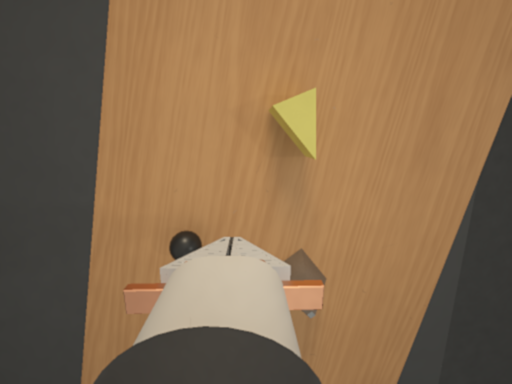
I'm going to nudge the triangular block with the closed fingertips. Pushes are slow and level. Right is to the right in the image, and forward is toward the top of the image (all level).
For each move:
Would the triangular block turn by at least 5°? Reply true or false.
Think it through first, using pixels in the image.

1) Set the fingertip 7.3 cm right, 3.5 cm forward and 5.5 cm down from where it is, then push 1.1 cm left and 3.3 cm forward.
Center of mass: [296, 120]
Path: [313, 183] to [303, 146]
The line of the push goes through the center of mass.
That leaves almost no lever to turn it.
Answer: false
